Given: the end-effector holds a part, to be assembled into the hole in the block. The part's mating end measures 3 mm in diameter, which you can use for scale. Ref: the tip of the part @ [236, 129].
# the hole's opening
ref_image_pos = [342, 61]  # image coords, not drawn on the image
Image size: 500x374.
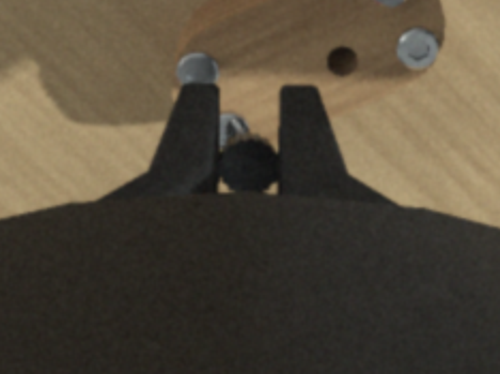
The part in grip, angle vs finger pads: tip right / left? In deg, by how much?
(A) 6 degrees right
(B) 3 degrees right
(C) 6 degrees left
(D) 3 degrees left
C

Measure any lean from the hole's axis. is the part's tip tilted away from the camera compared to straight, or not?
yes

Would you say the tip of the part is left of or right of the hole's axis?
left

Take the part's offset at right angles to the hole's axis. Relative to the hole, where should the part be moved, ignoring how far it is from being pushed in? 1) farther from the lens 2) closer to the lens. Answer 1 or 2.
2

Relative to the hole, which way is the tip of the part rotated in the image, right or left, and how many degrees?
Left, 7 degrees
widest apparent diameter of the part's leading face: 23 px
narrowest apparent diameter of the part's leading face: 22 px
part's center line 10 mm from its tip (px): [244, 151]
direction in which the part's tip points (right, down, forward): [-0.12, -0.26, 0.96]
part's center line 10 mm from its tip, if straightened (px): [234, 159]
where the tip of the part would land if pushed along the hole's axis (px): [238, 82]
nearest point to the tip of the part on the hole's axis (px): [351, 105]
